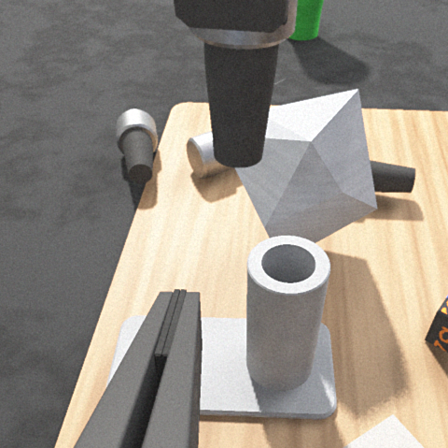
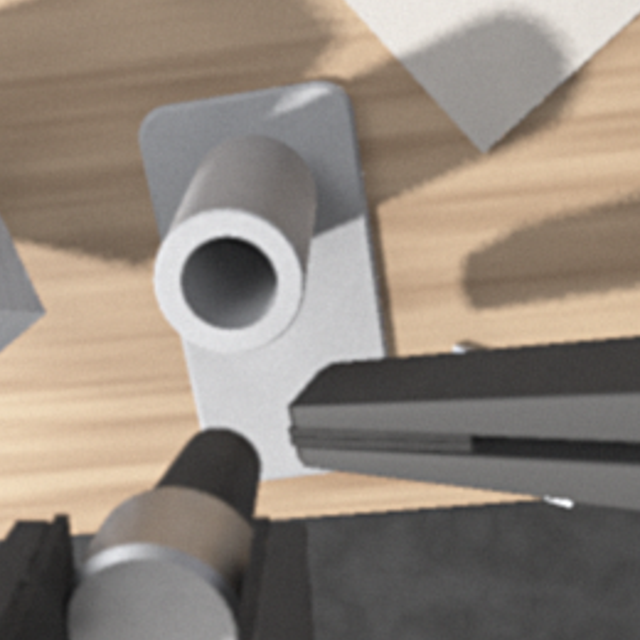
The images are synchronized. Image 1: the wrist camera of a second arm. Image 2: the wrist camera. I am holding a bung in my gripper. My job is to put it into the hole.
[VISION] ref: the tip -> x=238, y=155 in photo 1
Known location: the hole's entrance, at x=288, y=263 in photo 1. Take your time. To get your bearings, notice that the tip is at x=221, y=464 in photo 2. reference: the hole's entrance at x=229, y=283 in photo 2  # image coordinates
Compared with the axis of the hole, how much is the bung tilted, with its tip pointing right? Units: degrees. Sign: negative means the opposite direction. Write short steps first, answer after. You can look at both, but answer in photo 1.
Tip at x=238, y=155
20 mm back along its center line: x=240, y=59
If it were straight, that would be at x=237, y=63
The difference has a component of 2.9 px right
At about 5.35 px/mm, that's 2.9 / 5.35 = 0.5 mm
Its back end leans asin(0.5 / 20) = 1° that way, so its tip points left
So: -1

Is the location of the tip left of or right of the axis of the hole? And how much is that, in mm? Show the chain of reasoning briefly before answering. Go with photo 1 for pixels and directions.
Tip at x=238, y=155, hole at x=288, y=263
Gap along the axis ≈ 32.1 mm
Pushed straight in, it lands at x=239, y=260
Its miss has a component of 49.6 px left
Scale that way ≈ 3.86 px/mm
Offset = 49.6 / 3.86 = 12.8 mm
So: 12.8 mm left

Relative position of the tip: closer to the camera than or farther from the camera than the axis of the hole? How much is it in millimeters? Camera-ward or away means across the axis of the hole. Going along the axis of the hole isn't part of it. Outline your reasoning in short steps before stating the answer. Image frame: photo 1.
Photo 1: tip at x=238, y=155, hole at x=288, y=263
Photo 2: tip at x=221, y=464, hole at x=229, y=283
Let g be the gap along the axis, d the offset away from photo 1's camera, and s the offset to the right in photo 1
s ≈ -12.9 mm
In photo 1 it looks 22.0 mm out along the axis: 0.7 g + 0.71 d + 0.05 s = 22.0
In photo 2 it looks 5.3 mm across the axis (right is positive): -0.91 d - 0.42 s = 5.3
Solving: g = 32.2 mm, d = 0.1 mm
So: 0.1 mm farther

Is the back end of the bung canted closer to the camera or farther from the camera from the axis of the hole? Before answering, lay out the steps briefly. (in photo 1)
If it were straight, the bung would be seen about 56° from end-on
It's seen about 60° from end-on
Its back end leans 60 - 56 = 4° farther from the camera, so its tip points closer to the camera
So: Farther
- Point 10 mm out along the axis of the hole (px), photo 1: x=291, y=234
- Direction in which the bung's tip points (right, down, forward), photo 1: [-0.02, 0.73, 0.69]
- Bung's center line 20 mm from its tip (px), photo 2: x=189, y=540
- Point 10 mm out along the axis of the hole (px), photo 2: x=222, y=307
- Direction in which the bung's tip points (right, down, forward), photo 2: [0.13, -0.45, 0.89]
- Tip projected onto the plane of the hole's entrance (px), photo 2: x=243, y=367

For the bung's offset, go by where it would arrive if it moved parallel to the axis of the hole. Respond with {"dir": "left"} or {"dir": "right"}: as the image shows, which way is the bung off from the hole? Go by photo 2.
{"dir": "right"}

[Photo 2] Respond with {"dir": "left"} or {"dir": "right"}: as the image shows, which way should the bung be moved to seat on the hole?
{"dir": "left"}
